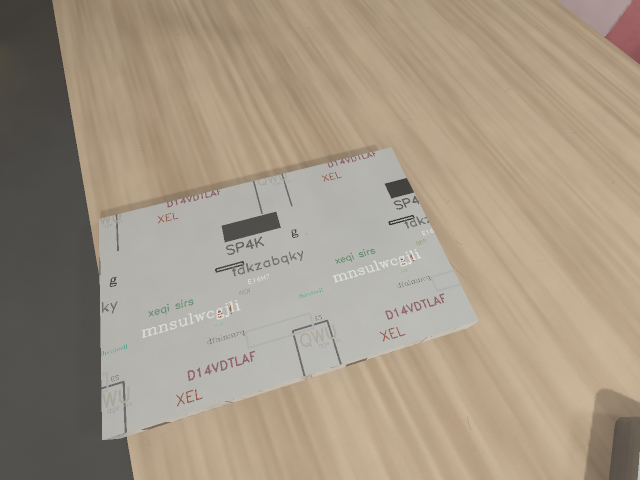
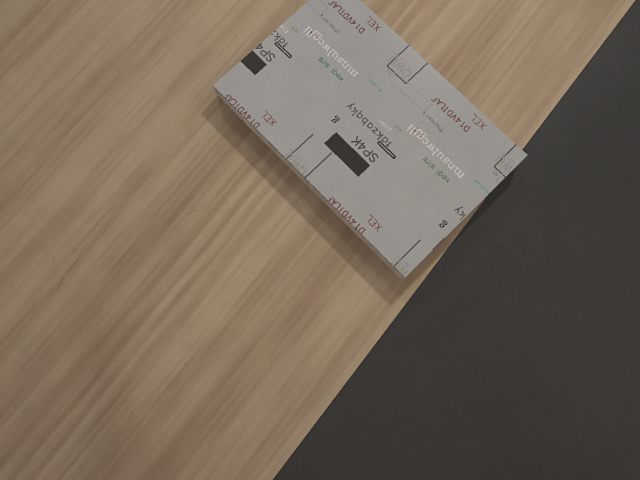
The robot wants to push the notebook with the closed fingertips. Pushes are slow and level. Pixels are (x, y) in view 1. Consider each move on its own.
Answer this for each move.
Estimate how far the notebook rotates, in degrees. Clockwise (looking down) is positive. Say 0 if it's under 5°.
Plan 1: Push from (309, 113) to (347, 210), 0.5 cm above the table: 18
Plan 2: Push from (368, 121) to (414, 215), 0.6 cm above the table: 22
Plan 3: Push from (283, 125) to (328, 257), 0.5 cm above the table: 28
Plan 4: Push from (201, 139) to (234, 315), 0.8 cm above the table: -33
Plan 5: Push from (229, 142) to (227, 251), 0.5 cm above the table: -18
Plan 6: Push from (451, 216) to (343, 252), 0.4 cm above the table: 0
